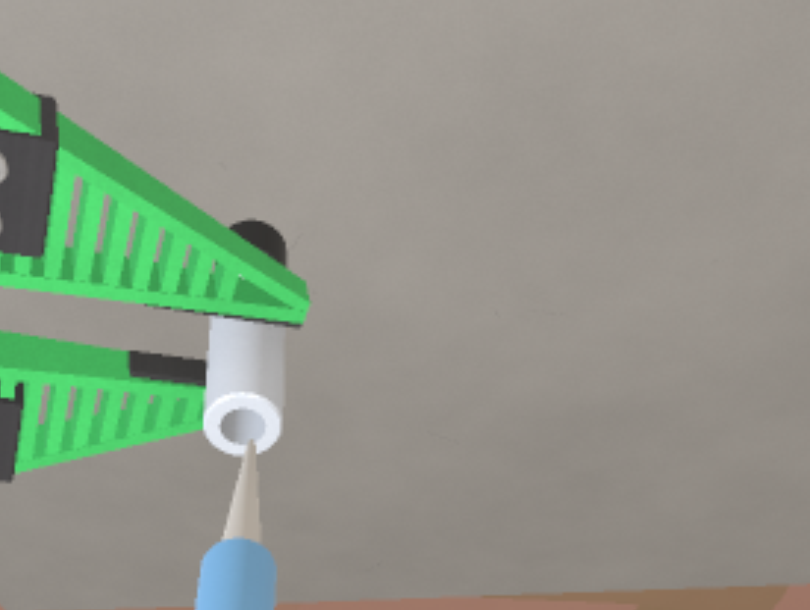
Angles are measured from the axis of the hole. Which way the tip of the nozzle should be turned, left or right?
It should be turned to the left.

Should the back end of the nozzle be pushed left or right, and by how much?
Right, 2°

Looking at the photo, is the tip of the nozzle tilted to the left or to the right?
To the right.

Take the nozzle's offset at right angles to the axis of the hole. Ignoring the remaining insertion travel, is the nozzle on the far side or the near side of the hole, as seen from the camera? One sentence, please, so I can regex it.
It is on the far side.

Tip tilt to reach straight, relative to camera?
14° toward the camera.

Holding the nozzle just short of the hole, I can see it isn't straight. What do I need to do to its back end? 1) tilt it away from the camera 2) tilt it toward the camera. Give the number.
1

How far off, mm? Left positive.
-1.4 mm
